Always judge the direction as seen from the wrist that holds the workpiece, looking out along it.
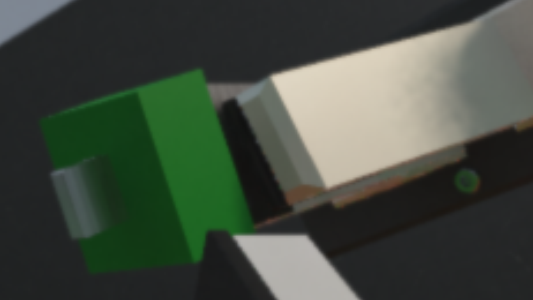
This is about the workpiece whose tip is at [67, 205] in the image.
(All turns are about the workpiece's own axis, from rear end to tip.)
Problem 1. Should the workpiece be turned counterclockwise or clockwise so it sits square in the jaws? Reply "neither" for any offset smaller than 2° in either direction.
Clockwise
